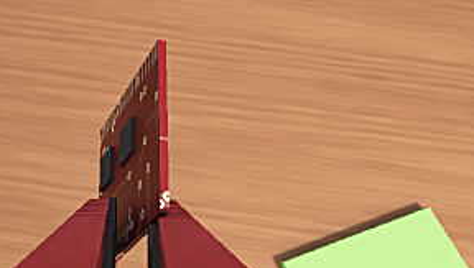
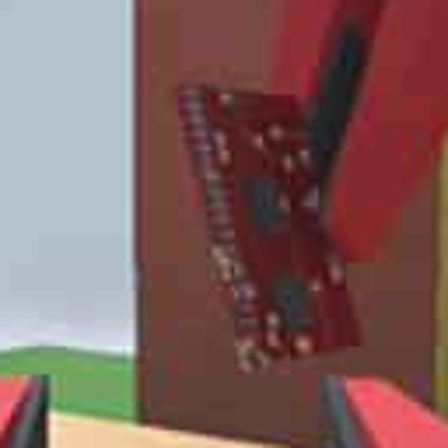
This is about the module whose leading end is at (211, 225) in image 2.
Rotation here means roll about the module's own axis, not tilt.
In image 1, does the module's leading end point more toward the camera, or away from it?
Away

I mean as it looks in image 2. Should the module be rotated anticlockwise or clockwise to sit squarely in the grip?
Clockwise

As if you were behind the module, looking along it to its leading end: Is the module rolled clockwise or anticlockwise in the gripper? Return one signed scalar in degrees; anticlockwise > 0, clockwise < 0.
-18

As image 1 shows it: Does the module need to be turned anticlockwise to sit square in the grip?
Yes

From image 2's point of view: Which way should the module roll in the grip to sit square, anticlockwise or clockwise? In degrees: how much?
Clockwise, 18°
